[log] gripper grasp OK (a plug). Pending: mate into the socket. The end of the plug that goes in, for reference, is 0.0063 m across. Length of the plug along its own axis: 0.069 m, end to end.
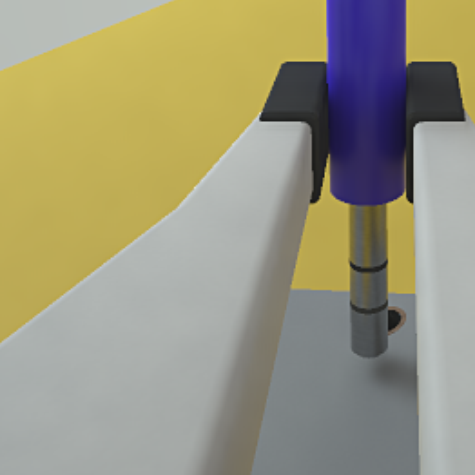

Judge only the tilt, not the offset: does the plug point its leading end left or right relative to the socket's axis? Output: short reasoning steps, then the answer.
Leading end at [369, 350]
50 mm back along its center line: [366, 70]
If it were straight, that would be at [295, 78]
The difference has a component of 70.1 px right
At about 6.36 px/mm, that's 70.1 / 6.36 = 11.0 mm
Its top leans asin(11.0 / 50) = 13° that way, so its leading end points left
Answer: left
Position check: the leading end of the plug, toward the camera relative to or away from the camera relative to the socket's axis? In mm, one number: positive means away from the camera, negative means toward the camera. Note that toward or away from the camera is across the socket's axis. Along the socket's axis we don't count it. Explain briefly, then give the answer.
Leading end at [369, 350], socket at [382, 321]
Gap along the axis ≈ 2.5 mm
Pushed straight in, it lands at [372, 362]
Its miss has a component of 35.7 px toward the camera
Scale that way ≈ 3.42 px/mm
Offset = 35.7 / 3.42 = 10.4 mm
Answer: -10.4
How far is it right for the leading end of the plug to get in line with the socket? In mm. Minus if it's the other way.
3.5
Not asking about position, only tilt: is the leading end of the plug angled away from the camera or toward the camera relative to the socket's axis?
away
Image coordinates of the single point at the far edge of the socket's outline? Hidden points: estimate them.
[379, 311]
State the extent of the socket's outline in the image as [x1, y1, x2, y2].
[364, 309, 401, 334]
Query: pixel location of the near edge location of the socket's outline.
[386, 332]
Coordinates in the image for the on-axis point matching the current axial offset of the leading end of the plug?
[379, 309]
